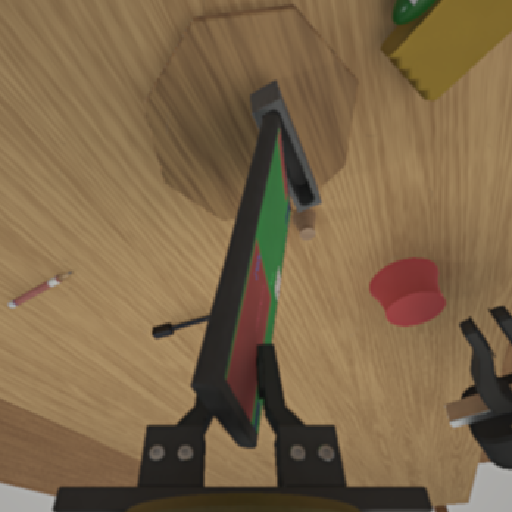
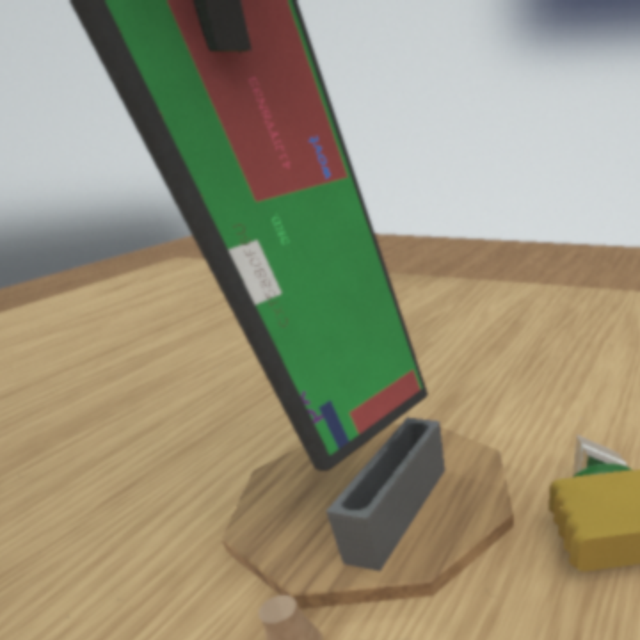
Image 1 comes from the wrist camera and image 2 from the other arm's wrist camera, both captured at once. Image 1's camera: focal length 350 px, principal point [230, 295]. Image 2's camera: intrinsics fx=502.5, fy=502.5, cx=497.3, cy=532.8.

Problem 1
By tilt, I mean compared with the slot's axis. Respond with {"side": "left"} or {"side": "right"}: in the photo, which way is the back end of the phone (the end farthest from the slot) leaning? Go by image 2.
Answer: {"side": "left"}
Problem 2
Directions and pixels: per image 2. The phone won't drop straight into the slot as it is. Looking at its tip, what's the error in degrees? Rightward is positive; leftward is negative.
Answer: +10.4°
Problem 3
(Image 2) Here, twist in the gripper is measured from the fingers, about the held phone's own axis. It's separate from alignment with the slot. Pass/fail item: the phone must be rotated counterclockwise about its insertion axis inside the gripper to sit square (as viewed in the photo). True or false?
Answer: False
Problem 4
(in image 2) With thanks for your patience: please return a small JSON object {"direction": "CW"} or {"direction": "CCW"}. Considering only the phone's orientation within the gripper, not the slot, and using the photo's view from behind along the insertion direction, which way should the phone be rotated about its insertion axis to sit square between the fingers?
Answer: {"direction": "CW"}
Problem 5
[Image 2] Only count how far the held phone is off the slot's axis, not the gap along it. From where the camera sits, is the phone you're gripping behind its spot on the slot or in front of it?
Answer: Behind
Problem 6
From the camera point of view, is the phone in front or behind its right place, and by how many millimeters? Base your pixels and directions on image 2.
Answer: Behind, 8 mm
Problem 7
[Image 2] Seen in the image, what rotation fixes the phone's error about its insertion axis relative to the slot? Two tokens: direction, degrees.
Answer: anticlockwise 15.4
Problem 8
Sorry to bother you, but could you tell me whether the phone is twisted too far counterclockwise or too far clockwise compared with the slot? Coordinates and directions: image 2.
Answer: Clockwise
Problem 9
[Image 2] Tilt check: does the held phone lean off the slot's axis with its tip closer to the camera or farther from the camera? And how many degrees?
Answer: closer, 6.9°
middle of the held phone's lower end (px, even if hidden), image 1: [278, 169]
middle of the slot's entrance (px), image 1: [290, 163]
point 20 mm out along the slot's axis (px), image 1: [294, 182]
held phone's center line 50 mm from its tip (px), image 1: [266, 233]
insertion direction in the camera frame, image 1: [0.00, -0.76, 0.65]
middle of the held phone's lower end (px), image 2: [377, 429]
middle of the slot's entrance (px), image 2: [389, 460]
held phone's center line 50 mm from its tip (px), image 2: [321, 297]
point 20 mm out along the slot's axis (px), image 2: [380, 414]
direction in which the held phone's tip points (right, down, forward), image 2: [0.23, 0.77, 0.59]
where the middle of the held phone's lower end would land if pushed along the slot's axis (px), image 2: [381, 451]
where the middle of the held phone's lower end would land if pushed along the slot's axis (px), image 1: [277, 160]
